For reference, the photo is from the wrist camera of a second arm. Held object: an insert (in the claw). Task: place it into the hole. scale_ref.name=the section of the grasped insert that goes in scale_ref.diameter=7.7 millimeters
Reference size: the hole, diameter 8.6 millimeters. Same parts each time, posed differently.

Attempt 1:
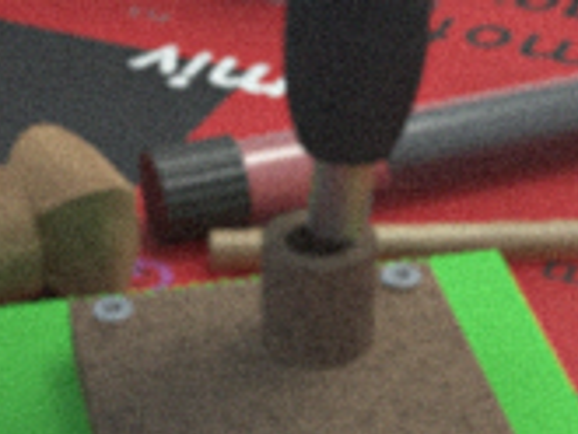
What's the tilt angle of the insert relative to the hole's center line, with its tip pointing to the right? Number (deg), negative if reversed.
-4
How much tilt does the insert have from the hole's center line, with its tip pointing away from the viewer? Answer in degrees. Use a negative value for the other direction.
-2
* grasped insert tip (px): [336, 226]
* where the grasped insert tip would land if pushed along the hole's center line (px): [336, 238]

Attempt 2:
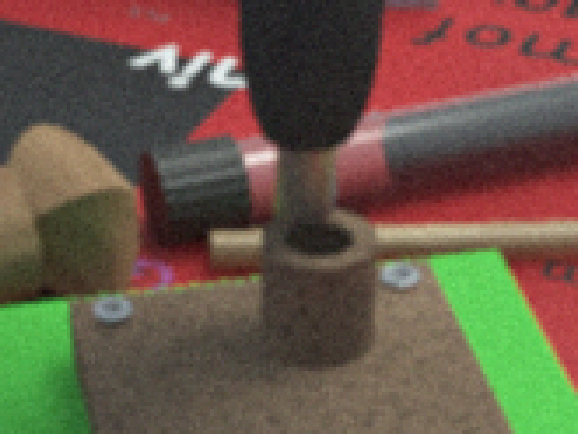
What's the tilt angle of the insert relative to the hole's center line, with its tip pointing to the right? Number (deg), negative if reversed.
-1
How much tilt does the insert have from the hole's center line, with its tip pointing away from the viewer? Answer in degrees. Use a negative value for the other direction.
-1
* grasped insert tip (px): [304, 210]
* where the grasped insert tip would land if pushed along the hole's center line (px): [304, 222]

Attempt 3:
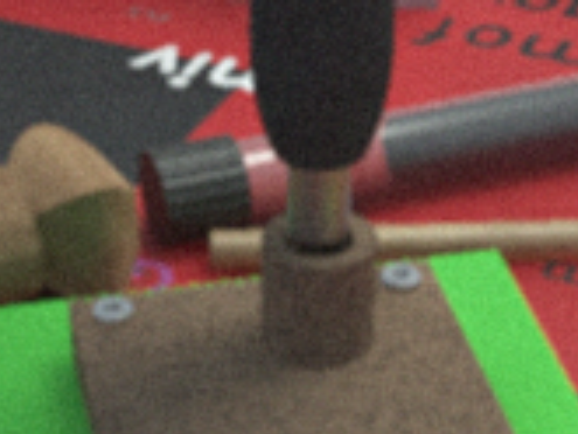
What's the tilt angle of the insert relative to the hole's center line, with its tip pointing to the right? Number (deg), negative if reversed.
0
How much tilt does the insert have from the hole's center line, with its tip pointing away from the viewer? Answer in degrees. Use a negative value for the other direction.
0
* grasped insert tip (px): [318, 229]
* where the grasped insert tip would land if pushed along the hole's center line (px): [318, 239]

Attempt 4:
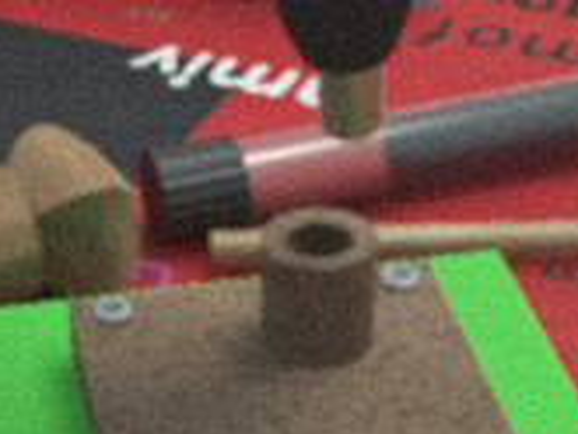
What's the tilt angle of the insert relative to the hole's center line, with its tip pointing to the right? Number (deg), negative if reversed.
5
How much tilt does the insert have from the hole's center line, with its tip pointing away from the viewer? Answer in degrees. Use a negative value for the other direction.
11
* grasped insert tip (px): [352, 122]
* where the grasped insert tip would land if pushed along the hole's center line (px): [348, 254]

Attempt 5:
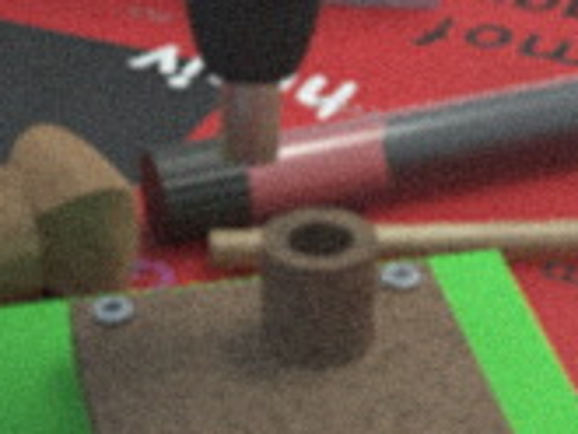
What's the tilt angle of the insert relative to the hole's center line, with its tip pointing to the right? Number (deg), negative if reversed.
-2
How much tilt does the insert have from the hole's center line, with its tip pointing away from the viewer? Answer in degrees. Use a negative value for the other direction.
-6
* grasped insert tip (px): [248, 155]
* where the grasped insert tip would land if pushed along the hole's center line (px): [249, 223]

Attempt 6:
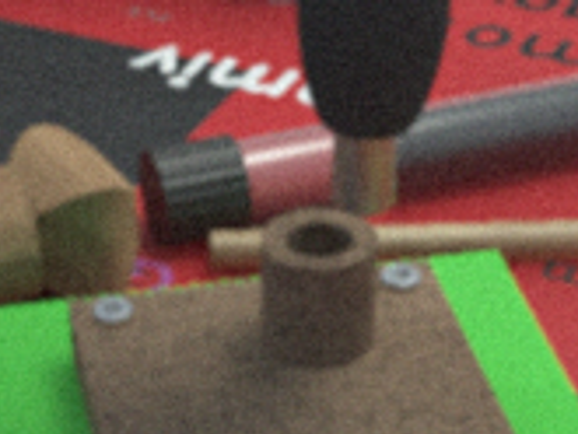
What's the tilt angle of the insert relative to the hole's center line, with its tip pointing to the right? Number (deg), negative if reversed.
-1
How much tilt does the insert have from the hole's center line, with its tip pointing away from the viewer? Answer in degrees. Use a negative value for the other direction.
1
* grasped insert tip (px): [362, 200]
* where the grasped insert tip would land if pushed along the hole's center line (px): [359, 271]

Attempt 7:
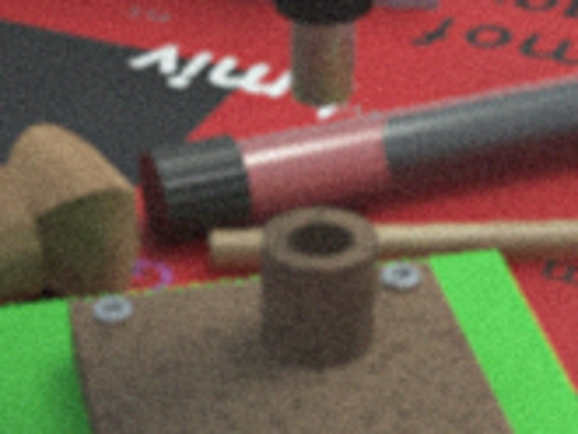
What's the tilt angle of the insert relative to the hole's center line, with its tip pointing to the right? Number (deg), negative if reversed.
0
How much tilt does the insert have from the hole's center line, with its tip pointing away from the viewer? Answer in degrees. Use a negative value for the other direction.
0
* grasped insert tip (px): [321, 93]
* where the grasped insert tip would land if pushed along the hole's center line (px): [319, 238]

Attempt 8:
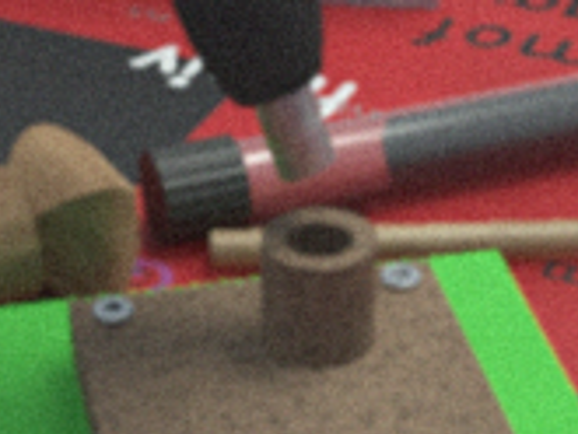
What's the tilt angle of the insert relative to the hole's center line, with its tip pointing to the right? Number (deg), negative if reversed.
20
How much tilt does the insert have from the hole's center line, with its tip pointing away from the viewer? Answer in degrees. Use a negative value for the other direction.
-8
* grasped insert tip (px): [307, 167]
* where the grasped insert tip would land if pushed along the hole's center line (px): [307, 222]
